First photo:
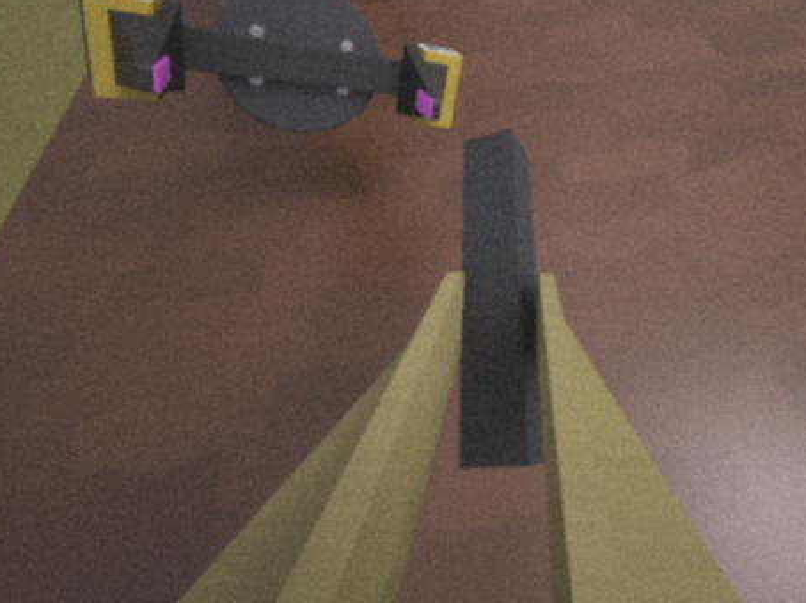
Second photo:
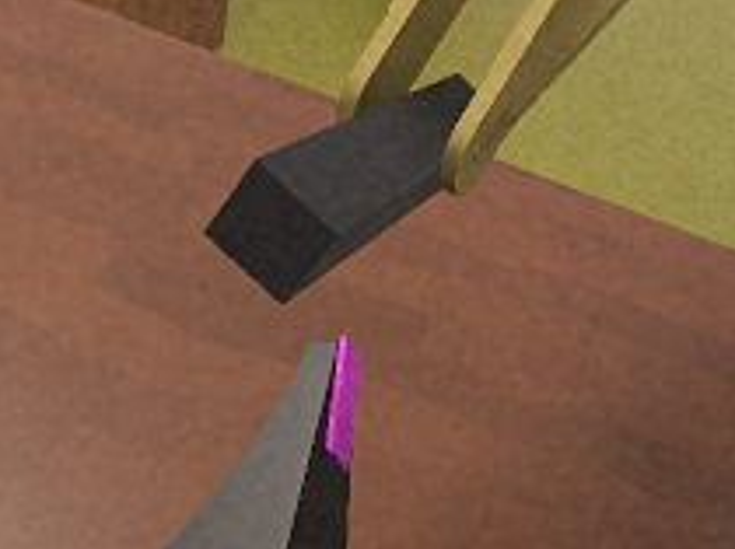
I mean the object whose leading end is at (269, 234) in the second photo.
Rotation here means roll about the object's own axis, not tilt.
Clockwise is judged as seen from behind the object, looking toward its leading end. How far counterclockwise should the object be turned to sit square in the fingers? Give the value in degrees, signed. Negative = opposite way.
-20
